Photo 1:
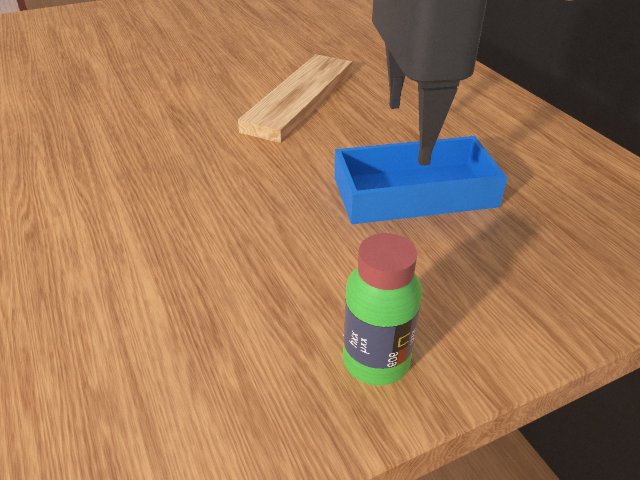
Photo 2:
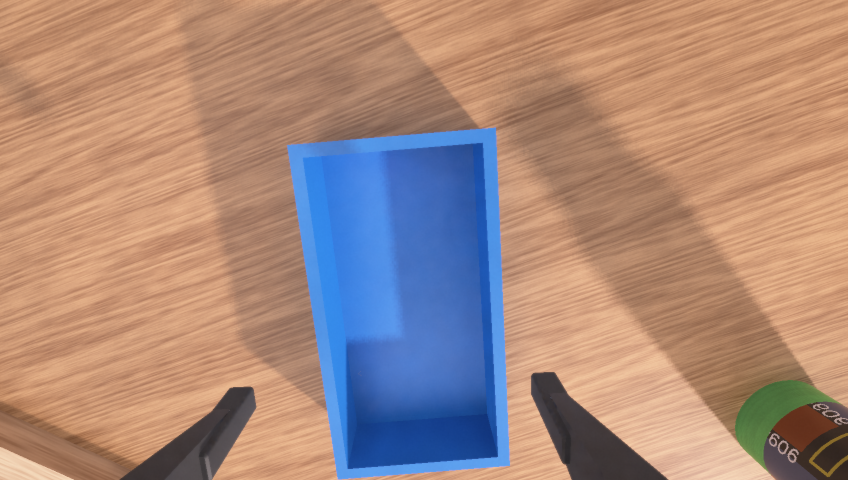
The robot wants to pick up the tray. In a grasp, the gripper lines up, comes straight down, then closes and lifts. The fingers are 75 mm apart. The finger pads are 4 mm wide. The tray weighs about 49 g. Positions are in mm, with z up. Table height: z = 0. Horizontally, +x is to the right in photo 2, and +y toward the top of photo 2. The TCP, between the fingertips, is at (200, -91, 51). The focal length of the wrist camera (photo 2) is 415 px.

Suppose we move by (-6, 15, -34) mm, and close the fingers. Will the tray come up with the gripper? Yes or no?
No

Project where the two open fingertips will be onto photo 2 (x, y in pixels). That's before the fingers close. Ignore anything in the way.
(273, 299) and (490, 289)

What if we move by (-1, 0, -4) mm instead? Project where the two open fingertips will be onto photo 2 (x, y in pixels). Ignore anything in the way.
(258, 389) and (524, 376)

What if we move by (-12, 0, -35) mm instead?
(258, 339) and (470, 329)
